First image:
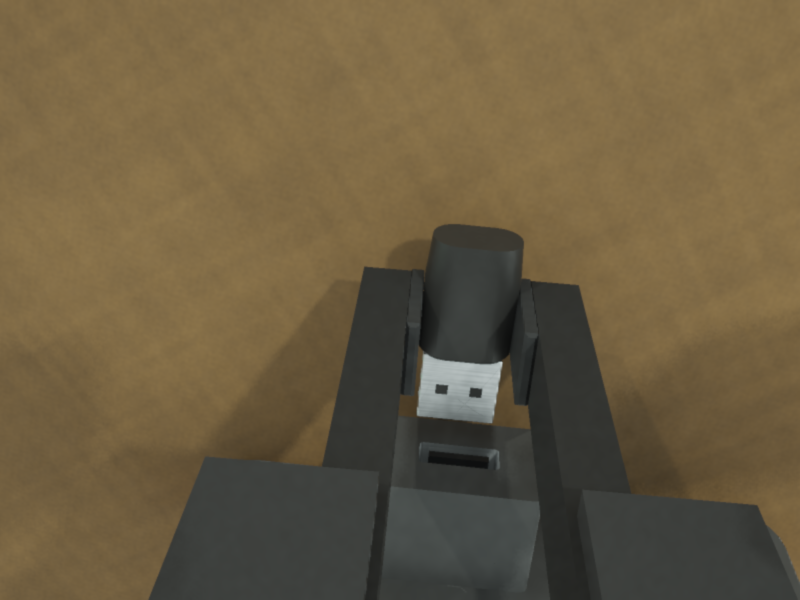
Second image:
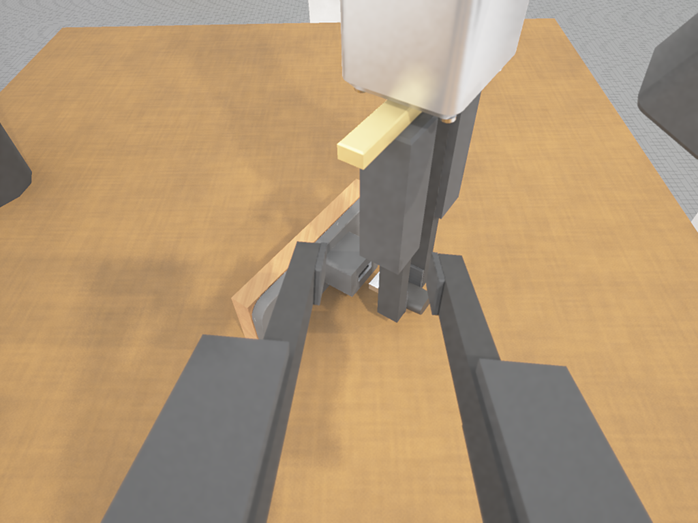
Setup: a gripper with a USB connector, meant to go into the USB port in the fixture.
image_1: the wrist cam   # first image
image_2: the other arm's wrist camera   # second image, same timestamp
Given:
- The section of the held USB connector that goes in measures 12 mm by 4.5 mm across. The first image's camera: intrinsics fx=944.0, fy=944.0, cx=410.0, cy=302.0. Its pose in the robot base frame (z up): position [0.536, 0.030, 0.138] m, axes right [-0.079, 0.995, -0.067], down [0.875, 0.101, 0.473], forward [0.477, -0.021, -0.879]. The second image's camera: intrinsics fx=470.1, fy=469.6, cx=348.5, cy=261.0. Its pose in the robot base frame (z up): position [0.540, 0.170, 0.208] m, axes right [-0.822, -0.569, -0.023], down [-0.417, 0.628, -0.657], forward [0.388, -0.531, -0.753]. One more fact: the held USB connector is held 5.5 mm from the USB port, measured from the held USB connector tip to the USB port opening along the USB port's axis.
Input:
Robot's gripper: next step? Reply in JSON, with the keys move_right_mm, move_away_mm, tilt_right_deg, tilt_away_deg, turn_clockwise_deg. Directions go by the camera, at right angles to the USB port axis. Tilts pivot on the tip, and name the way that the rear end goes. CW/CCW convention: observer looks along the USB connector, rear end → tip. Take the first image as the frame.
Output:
{"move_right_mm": 1.6, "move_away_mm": -3.8, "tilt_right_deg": -1, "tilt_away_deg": 1, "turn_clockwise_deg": 1}

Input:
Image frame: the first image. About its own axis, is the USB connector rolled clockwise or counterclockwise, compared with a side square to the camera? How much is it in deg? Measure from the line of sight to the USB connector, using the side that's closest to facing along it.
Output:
counterclockwise, 4°
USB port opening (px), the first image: [459, 455]
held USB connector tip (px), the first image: [454, 412]
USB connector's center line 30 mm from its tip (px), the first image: [477, 243]
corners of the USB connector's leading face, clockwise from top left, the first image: [417, 400], [491, 407], [492, 424], [416, 416]
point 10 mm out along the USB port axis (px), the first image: [465, 403]
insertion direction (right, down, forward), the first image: [-0.08, 0.88, 0.48]
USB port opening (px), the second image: [365, 271]
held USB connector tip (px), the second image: [375, 278]
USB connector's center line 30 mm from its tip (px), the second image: [424, 303]
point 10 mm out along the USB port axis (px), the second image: [381, 279]
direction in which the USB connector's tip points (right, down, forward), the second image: [-0.82, -0.41, 0.41]
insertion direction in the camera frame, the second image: [-0.82, -0.42, 0.39]
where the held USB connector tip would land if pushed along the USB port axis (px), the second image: [366, 274]
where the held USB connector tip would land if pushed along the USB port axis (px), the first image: [451, 440]
